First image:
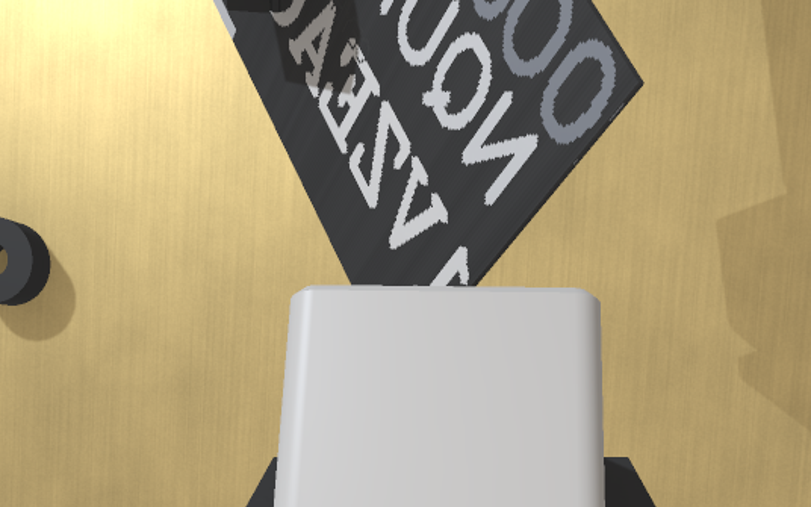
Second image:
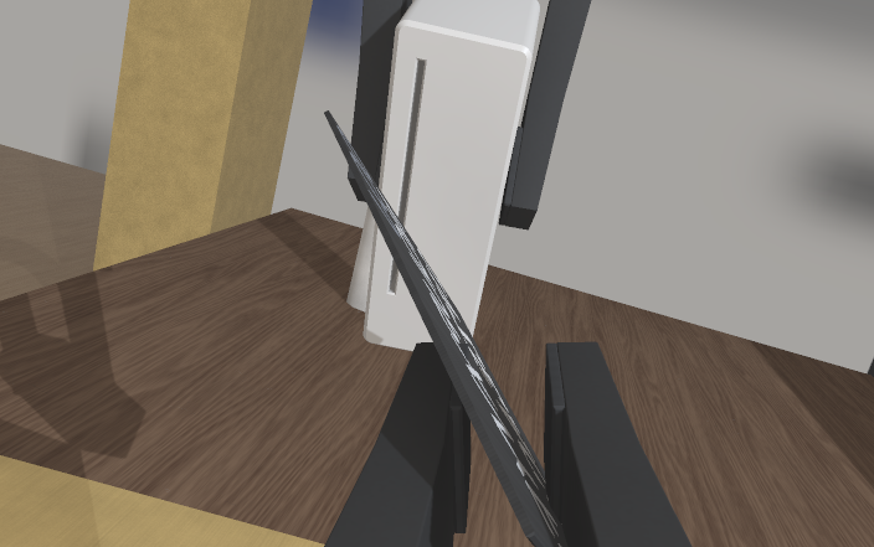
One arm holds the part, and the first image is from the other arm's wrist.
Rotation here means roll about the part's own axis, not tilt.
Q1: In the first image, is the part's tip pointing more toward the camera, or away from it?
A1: toward
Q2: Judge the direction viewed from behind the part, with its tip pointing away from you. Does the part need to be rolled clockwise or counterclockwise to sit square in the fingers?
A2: clockwise
